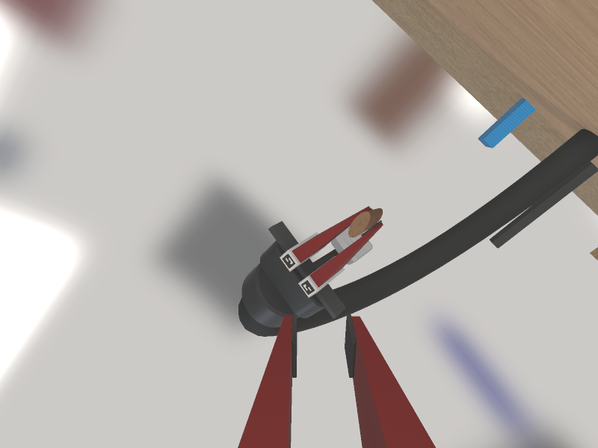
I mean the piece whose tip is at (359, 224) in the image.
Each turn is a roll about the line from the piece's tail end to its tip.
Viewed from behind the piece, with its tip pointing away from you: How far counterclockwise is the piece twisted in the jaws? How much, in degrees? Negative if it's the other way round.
-16
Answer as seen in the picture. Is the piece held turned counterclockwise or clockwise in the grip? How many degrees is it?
Counterclockwise, 16°
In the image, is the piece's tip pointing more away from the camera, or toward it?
Toward
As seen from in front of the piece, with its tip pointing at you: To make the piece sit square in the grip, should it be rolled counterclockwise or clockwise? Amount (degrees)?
Clockwise, 16°
